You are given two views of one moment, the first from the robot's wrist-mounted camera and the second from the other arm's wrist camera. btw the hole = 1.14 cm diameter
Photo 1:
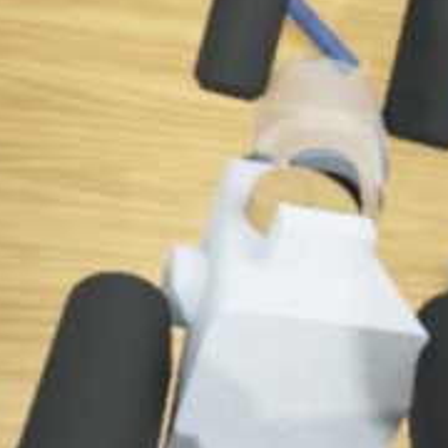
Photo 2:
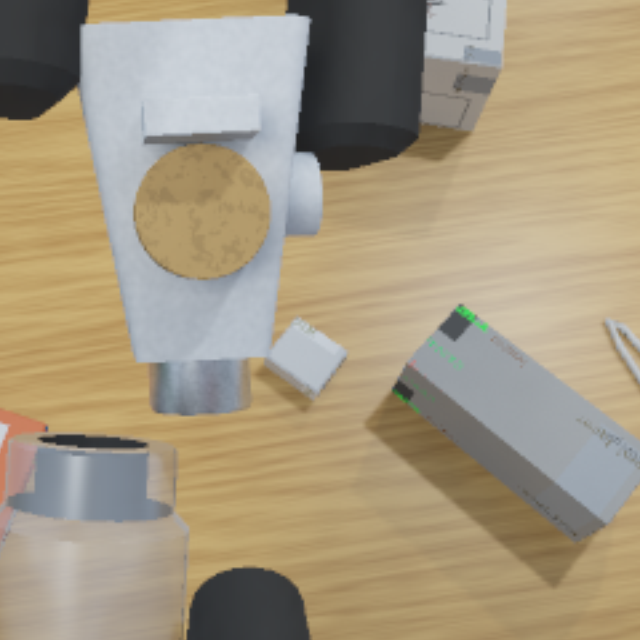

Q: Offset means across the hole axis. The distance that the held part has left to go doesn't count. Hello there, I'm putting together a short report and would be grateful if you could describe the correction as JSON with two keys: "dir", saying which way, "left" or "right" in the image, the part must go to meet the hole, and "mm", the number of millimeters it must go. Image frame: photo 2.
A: {"dir": "left", "mm": 10.5}
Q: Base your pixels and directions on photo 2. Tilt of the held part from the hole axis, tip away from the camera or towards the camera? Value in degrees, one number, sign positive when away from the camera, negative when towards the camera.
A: 3
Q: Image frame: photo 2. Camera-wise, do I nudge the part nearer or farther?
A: farther
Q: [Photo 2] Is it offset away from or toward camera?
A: Toward
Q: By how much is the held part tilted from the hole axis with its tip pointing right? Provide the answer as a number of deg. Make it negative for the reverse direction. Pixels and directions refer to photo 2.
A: 6
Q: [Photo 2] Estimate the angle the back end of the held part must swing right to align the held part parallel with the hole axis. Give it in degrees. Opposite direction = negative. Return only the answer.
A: 6
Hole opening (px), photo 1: (321, 204)
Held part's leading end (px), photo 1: (257, 183)
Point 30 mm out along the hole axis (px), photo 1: (333, 386)
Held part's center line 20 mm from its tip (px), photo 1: (275, 295)
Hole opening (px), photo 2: (93, 441)
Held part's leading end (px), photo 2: (200, 408)
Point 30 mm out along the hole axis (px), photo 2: (111, 151)
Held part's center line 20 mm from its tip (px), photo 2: (190, 205)
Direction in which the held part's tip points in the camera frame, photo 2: [0.05, 1.00, -0.07]
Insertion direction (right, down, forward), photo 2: [-0.06, 0.99, -0.12]
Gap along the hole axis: 4.3 mm
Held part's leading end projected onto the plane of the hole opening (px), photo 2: (198, 453)
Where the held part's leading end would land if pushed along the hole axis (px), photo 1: (258, 162)
